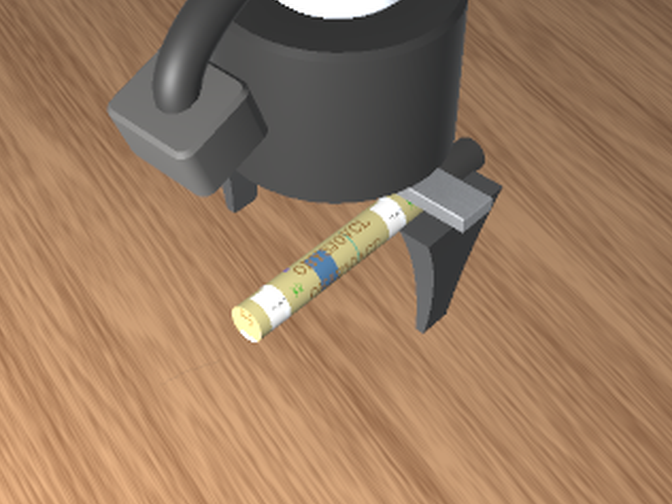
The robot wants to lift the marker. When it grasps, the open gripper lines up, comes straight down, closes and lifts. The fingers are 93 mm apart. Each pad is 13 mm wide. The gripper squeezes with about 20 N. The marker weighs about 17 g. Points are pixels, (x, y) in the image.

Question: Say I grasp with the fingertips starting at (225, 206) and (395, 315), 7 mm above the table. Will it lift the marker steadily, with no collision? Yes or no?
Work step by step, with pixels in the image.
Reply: Way in: clear.
The fingers overlap it by 10 mm from their tips.
Width at the pads: 17 mm
Once gripped, the pads press on it head-on.
Weight: about 17 g
Center of mass: (366, 232), 27 mm horizontally from the middle of where it's gripped
The pads can hold that.
Answer: Yes
